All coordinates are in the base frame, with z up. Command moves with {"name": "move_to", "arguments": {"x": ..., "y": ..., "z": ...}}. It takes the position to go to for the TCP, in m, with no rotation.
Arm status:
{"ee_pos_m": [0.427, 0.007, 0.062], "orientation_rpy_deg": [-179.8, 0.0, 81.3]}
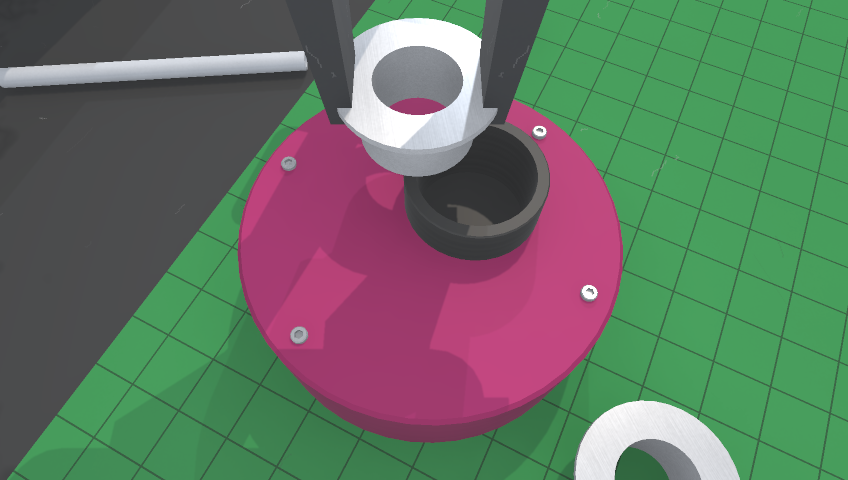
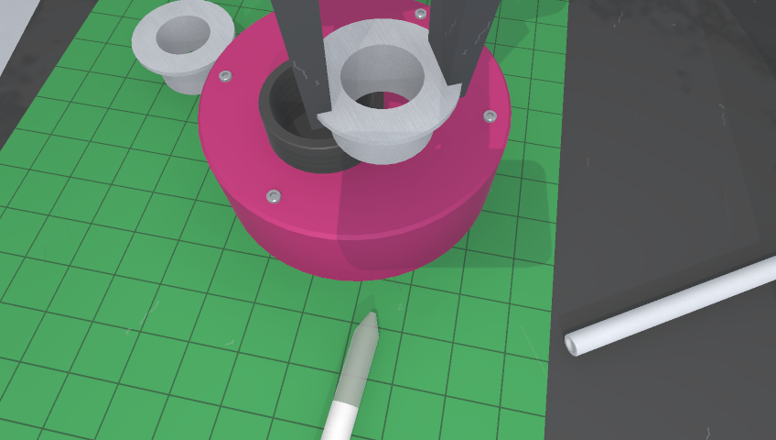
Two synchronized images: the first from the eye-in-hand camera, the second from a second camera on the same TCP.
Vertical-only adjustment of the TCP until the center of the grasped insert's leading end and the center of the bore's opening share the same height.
{"name": "move_to", "arguments": {"x": 0.427, "y": 0.007, "z": 0.062}}
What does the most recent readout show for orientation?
[-179.8, 0.0, 81.3]
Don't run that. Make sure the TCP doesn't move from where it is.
{"name": "move_to", "arguments": {"x": 0.427, "y": 0.007, "z": 0.062}}
